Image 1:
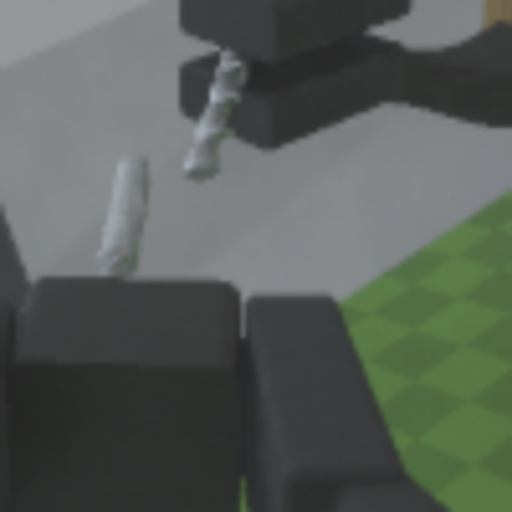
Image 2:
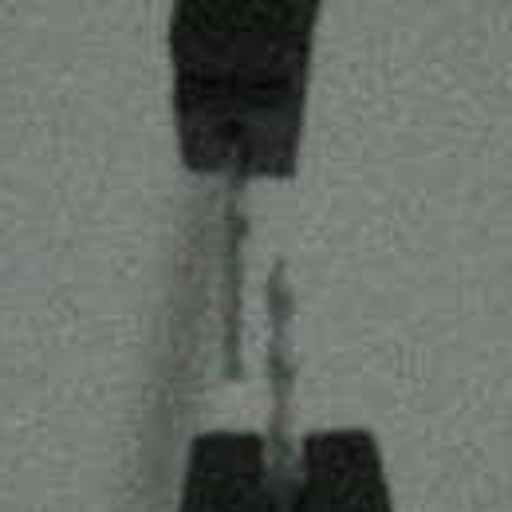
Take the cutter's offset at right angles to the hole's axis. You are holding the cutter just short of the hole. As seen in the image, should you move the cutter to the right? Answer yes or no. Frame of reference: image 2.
No
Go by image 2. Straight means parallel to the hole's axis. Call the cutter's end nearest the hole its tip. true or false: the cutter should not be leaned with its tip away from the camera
true
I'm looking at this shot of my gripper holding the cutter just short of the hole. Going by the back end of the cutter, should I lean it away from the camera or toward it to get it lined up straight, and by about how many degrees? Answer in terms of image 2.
Away from the camera, 6.2°
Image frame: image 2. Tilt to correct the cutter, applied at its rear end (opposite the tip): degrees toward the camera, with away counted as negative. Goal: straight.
-6.2°
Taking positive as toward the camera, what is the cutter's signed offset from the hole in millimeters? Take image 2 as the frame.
+2 mm
